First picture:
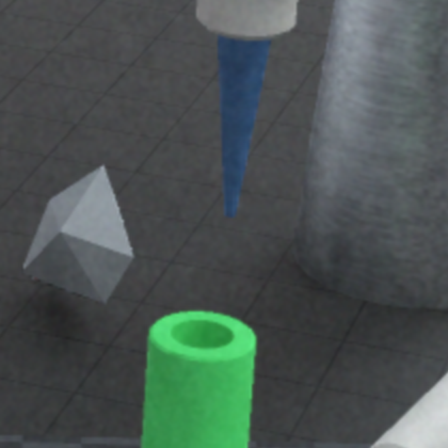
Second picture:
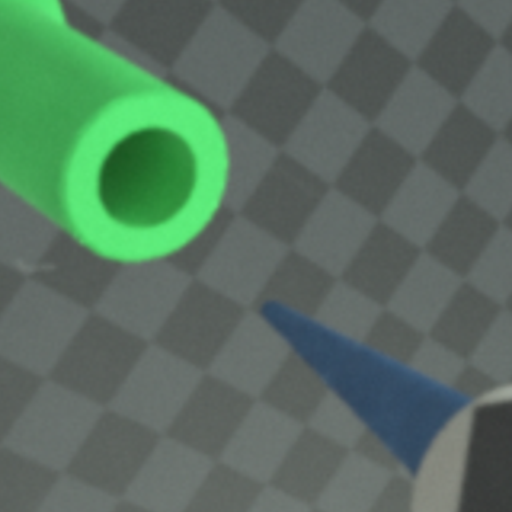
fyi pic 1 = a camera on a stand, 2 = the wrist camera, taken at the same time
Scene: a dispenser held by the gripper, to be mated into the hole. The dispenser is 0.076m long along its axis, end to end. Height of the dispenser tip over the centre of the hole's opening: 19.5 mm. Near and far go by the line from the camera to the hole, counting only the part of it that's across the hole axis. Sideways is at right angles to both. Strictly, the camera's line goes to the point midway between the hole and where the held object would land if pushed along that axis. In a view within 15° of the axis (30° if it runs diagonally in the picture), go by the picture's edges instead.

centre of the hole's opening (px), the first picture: (202, 334)
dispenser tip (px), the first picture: (229, 214)
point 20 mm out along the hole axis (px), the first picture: (211, 201)
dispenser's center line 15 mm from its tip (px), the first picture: (238, 113)
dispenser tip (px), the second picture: (269, 309)
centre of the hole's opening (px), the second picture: (148, 178)
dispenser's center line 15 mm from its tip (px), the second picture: (379, 389)
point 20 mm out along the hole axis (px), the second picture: (276, 263)
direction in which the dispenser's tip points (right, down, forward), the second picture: [-0.68, -0.40, 0.62]
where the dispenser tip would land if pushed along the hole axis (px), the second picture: (146, 223)
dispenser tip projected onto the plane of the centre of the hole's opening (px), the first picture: (220, 345)
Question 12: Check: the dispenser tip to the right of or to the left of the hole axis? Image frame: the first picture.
right
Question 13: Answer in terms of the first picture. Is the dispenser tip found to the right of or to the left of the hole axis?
right
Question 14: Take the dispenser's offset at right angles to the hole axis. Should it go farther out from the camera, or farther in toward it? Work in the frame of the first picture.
Farther out from the camera, 3.0 mm.
